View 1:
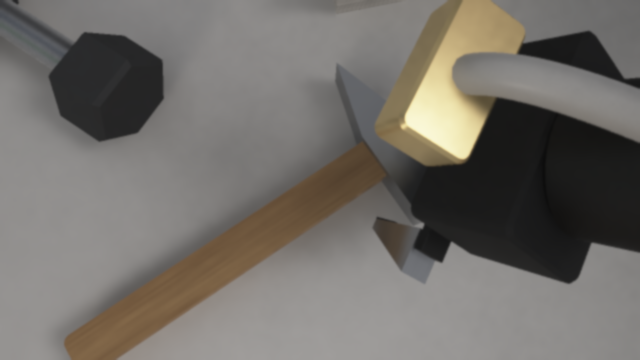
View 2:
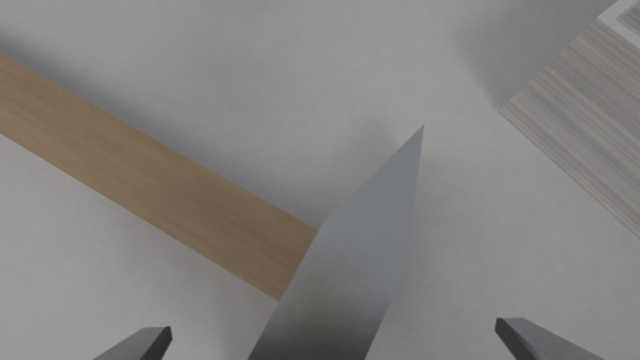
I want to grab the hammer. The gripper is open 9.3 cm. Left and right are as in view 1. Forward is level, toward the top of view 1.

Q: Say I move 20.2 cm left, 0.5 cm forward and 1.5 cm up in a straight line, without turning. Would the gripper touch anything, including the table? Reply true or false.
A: true
